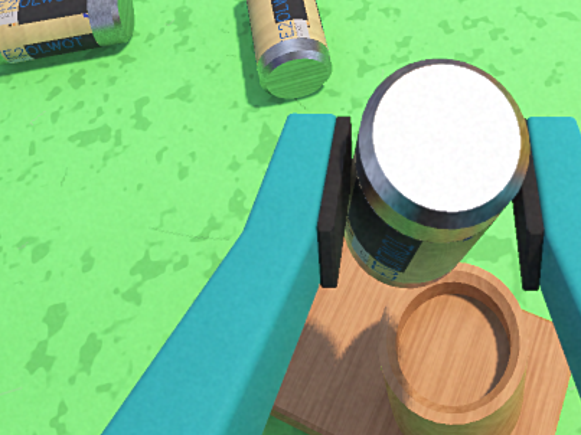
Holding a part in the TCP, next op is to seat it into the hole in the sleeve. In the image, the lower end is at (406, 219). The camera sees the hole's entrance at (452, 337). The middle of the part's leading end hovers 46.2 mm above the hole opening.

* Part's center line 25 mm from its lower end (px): (423, 184)
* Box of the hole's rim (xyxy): [395, 278, 510, 403]
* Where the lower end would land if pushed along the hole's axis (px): (419, 311)

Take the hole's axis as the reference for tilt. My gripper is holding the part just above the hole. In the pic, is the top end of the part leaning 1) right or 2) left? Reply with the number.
1

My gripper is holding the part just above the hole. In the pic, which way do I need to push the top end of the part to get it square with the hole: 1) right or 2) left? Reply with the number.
2

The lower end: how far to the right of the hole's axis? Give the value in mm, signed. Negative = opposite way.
-7

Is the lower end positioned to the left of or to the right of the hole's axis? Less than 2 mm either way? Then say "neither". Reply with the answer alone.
Left

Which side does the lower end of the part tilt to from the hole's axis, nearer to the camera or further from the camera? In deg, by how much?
Further, 13.8°

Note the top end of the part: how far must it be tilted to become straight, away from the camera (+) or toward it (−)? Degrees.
13.8°

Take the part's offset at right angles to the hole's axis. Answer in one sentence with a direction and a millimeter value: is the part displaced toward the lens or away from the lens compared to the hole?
It is displaced 7 mm away from the lens.

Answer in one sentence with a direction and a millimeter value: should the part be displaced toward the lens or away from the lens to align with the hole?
It should be displaced 7 mm toward the lens.
